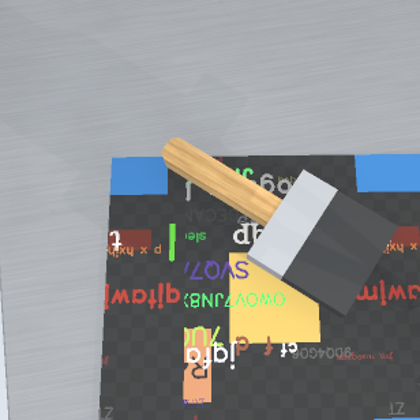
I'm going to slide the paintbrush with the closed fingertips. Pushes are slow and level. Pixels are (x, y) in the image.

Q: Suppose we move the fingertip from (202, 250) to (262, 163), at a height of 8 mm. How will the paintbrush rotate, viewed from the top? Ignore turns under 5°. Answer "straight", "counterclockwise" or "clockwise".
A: clockwise
